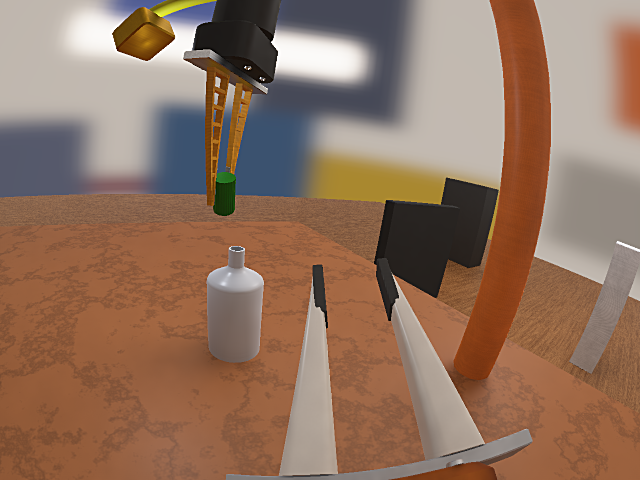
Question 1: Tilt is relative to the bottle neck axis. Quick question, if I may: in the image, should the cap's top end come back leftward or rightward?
It should come back 3° rightward.
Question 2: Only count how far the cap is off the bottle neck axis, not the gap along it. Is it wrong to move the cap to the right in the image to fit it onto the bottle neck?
No
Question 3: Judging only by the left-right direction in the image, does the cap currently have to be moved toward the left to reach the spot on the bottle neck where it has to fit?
No
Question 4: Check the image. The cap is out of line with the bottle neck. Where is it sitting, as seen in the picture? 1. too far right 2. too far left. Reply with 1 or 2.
2
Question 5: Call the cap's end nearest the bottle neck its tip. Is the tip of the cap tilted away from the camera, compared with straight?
Yes
